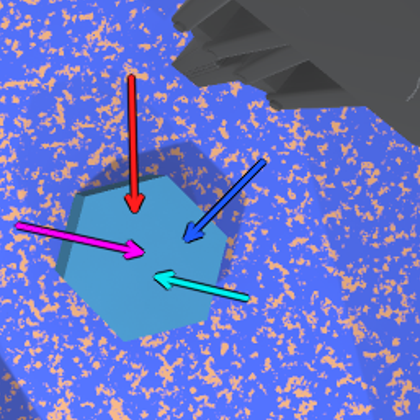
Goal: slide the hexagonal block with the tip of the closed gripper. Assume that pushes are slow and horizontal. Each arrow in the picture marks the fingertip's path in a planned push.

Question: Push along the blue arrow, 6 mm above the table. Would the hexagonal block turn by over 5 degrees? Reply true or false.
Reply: true
